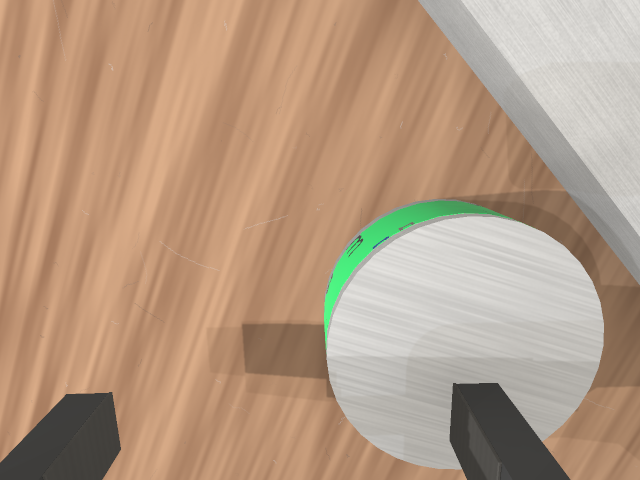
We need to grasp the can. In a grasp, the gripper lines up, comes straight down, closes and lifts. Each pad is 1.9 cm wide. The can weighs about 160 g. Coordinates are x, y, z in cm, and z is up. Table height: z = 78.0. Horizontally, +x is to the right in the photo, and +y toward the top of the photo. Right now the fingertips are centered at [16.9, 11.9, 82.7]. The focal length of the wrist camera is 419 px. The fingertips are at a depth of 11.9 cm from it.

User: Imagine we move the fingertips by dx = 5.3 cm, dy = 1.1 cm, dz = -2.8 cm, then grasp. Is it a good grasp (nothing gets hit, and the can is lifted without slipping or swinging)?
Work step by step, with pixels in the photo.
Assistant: Open fingertips: [306, 337] and [580, 330]
Their height above the table: 1.8 cm
Way in: clear.
The fingers overlap it by 1.7 cm from their tips.
Width at the pads: 8.4 cm
Once gripped, the pads press on it head-on.
Weight: about 160 g
Center of mass: [447, 327], 0.2 cm horizontally from the middle of where it's gripped
The pads can hold that.
Answer: Yes.

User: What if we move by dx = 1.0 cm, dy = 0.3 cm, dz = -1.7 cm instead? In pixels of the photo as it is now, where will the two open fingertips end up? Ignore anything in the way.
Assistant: [171, 379] and [466, 371]
